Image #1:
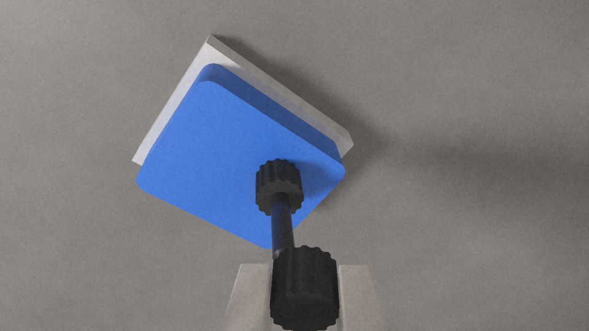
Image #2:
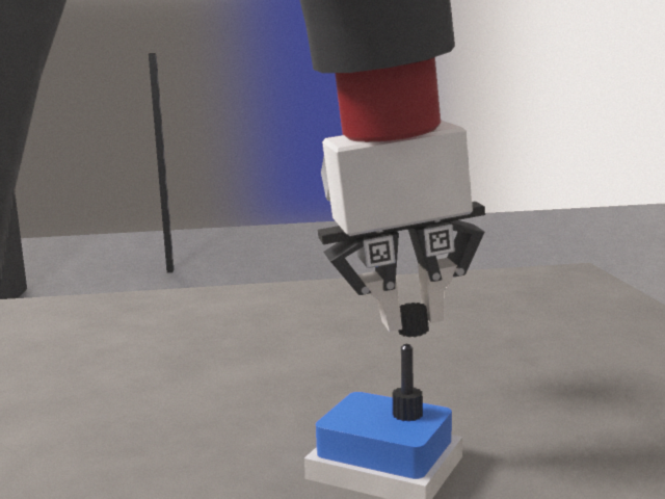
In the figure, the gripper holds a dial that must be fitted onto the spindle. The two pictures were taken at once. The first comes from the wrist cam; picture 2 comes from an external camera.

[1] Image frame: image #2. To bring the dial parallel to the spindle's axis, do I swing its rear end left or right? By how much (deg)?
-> 5 degrees right
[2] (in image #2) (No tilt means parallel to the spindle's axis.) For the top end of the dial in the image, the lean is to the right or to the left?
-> left
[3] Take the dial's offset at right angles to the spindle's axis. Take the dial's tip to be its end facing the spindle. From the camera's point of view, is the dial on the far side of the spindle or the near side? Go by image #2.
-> The far side
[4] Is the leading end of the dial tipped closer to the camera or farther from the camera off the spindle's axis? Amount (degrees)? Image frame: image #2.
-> 4 degrees farther
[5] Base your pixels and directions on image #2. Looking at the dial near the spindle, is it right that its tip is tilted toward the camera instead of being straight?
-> No
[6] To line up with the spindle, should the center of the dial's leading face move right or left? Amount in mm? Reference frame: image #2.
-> 4.3 mm left
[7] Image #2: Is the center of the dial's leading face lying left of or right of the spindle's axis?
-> Right
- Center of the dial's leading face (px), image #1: (304, 267)
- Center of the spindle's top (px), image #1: (284, 259)
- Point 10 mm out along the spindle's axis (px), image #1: (286, 285)
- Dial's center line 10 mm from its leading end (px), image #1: (304, 296)
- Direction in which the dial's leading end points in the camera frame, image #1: [0.03, -0.58, 0.81]
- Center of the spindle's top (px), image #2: (406, 345)
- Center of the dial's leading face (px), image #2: (413, 330)
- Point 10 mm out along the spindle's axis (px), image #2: (406, 329)
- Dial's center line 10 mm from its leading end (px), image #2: (412, 315)
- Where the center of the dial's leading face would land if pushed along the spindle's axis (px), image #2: (413, 342)
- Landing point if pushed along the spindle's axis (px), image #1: (302, 249)
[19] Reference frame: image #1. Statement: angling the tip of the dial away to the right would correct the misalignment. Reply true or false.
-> false
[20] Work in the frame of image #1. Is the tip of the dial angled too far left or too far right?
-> Too far right
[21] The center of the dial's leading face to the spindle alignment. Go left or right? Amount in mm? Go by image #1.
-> 5.9 mm left
